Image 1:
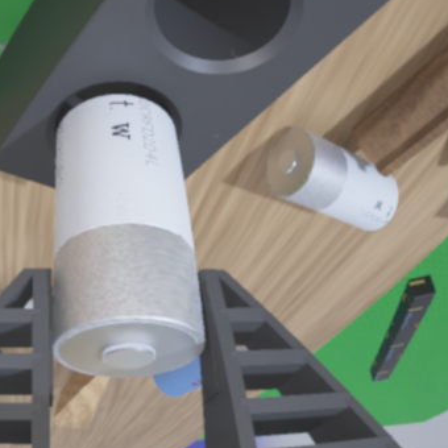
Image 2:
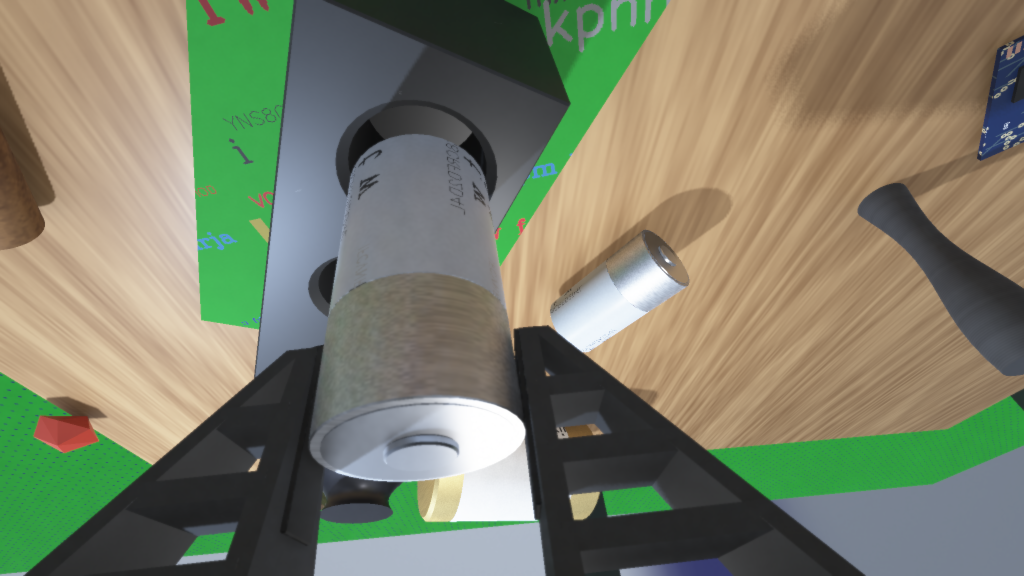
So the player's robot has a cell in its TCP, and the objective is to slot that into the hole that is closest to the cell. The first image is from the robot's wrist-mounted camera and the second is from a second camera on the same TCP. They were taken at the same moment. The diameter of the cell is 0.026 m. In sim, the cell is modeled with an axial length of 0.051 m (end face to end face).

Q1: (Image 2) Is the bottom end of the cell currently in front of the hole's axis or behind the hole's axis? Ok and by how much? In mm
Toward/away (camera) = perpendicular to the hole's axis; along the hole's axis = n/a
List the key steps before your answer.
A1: Image 2: leading end at [420, 193], hole at [418, 176]
Image 1: leading end at [116, 138], hole at [114, 133]
Let g be the gap along the axis, d the offset away from image 2's camera, and s the offset to the right in image 2
s ≈ 0.5 mm
In image 2 it looks 3.3 mm out along the axis: 0.58 g + 0.81 d = 3.3
In image 1 it looks 1.1 mm out along the axis: 0.71 g - 0.64 d - 0.29 s = 1.1
Solving: g = 3.3 mm, d = 1.7 mm
Answer: 1.7 mm behind

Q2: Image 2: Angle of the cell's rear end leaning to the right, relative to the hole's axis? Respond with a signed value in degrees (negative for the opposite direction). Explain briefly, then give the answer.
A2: Leading end at [420, 193]
50 mm back along its center line: [422, 448]
If it were straight, that would be at [406, 448]
The difference has a component of 15.2 px to the right
At about 8.34 px/mm, that's 15.2 / 8.34 = 1.8 mm
Its rear end leans asin(1.8 / 50) = 2° that way, so its leading end points to the left
Answer: 2

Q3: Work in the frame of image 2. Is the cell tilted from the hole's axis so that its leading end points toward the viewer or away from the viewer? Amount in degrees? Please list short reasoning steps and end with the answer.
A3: If it were straight, the cell would be seen about 38° from end-on
It's seen about 38° from end-on
Its rear end leans 38 - 38 = 0°
Answer: 0 deg
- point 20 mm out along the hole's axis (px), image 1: [122, 203]
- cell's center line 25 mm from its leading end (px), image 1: [122, 230]
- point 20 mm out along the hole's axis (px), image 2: [414, 247]
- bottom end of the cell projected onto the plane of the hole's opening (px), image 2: [420, 183]
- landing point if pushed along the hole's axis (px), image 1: [114, 128]

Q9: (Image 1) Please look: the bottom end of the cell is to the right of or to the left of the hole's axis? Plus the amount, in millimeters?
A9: 0.3 mm right
